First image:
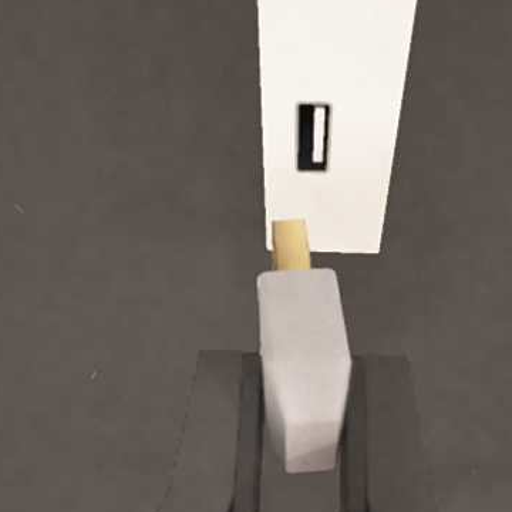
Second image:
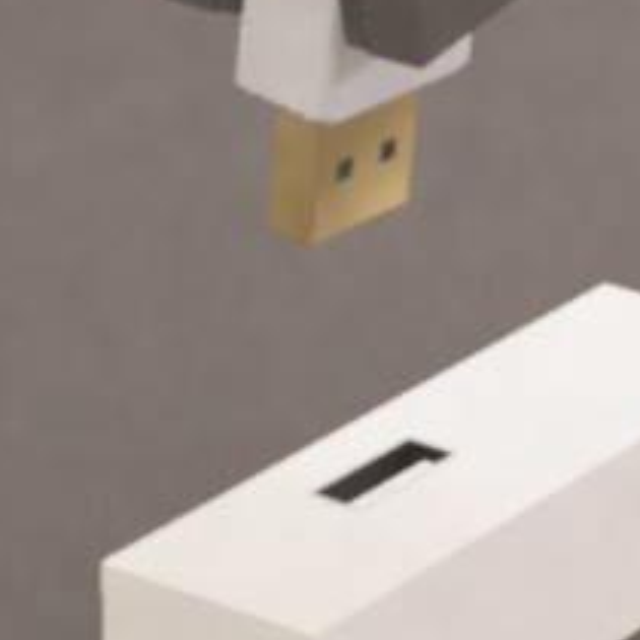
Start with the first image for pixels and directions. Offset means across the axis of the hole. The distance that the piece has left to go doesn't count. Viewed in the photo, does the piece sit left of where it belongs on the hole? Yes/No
Yes
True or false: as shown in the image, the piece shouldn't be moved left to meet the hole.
True
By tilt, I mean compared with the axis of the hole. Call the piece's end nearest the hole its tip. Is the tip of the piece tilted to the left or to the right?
The tip is tilted to the left.
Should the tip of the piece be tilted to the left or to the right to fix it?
The tip should be tilted to the right.
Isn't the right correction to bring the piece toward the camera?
Yes
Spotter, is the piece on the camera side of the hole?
No
